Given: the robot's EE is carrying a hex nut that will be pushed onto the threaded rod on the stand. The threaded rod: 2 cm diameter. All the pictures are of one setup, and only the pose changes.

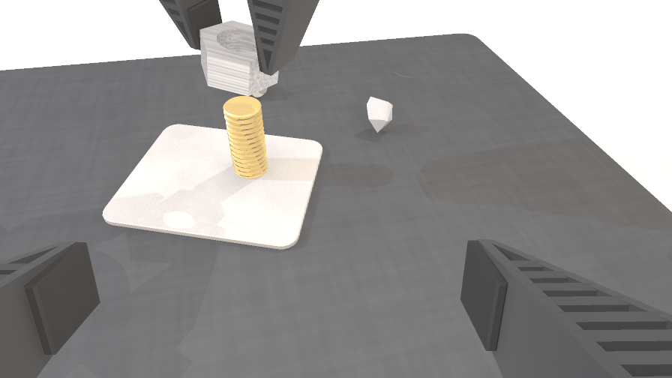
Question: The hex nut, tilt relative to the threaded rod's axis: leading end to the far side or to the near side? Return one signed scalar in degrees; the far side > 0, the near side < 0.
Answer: 4
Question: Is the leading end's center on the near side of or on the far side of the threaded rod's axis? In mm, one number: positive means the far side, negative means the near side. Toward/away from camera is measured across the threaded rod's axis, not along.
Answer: -3.9
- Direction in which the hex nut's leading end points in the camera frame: [-0.19, 0.68, 0.71]
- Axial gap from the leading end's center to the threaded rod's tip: 19.9 mm

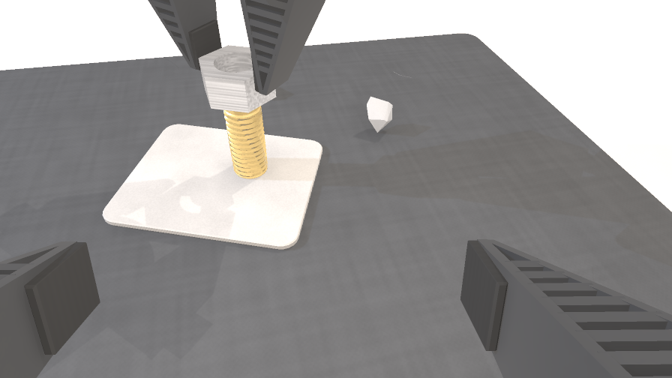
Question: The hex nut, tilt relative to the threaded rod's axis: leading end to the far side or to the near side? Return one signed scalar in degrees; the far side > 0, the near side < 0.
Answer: 0
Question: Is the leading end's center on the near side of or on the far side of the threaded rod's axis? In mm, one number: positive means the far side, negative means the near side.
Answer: 0.0
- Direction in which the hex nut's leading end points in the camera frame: [-0.03, 0.71, 0.70]
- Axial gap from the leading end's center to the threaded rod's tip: 7.0 mm

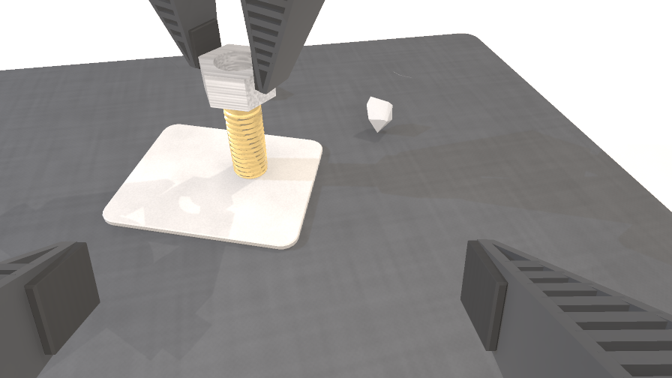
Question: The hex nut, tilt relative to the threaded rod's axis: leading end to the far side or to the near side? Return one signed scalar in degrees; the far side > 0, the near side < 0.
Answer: 0
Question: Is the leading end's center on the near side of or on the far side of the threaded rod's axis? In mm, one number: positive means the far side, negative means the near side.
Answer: 0.0
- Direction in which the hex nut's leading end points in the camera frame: [-0.03, 0.71, 0.70]
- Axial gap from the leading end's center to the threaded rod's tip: 7.6 mm

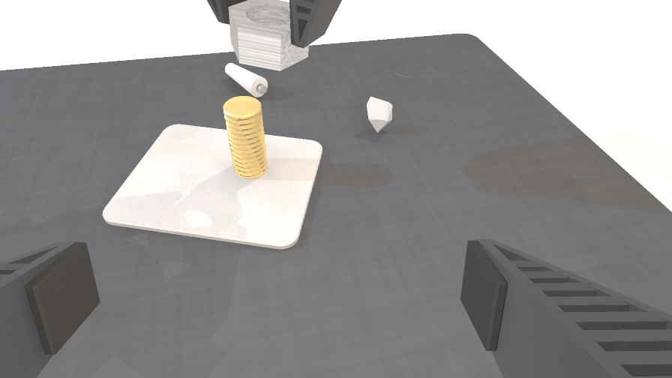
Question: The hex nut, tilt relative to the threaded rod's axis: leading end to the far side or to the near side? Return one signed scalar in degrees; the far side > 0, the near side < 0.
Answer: 4
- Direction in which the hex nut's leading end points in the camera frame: [-0.12, 0.67, 0.73]
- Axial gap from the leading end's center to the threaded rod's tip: 29.2 mm

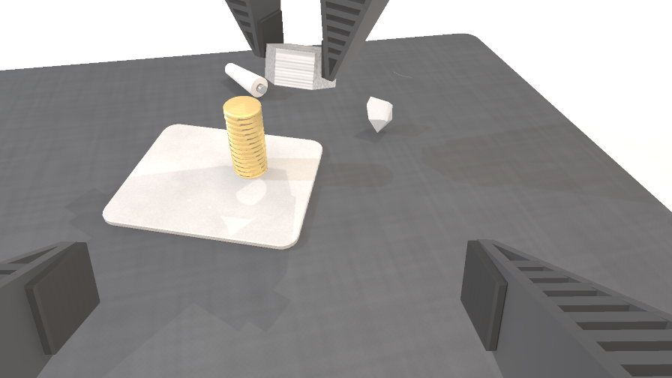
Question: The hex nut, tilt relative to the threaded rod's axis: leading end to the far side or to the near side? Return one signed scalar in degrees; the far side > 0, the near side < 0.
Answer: -20
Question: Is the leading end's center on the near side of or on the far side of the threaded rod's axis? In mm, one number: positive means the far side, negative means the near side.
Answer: 4.1
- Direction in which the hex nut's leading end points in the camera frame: [-0.11, 0.91, 0.40]
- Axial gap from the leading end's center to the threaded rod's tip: 9.0 mm

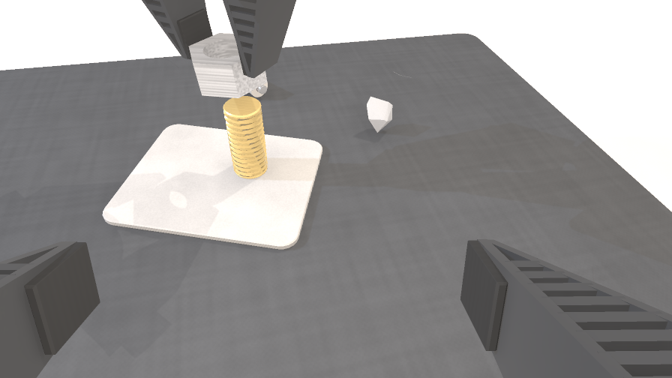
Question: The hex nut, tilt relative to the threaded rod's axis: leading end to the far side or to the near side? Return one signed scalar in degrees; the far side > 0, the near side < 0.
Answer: -1
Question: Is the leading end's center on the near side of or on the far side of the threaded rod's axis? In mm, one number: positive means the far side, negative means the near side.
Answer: 6.2
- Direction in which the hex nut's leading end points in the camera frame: [0.03, 0.72, 0.70]
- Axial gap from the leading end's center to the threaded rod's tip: 11.1 mm

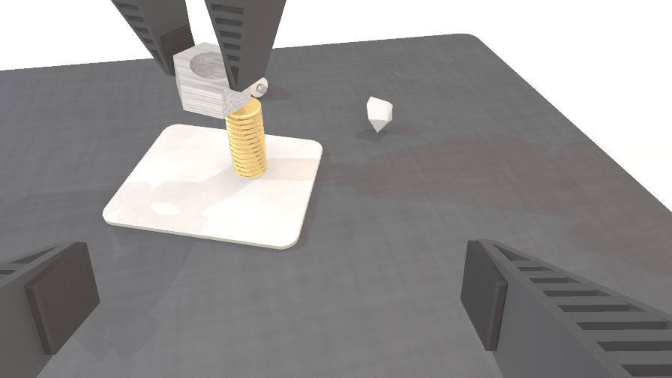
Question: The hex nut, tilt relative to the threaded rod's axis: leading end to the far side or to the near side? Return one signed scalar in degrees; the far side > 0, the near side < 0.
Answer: 10
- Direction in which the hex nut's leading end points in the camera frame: [-0.19, 0.60, 0.77]
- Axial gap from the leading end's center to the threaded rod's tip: 7.6 mm

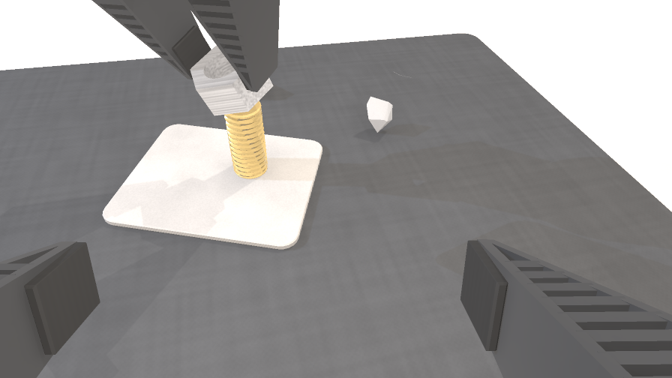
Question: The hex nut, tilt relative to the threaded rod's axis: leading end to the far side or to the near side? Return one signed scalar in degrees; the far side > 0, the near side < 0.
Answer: 5
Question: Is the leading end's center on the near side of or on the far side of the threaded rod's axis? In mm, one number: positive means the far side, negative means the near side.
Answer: 0.0
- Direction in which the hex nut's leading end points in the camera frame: [0.27, 0.57, 0.78]
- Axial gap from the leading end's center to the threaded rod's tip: 8.4 mm
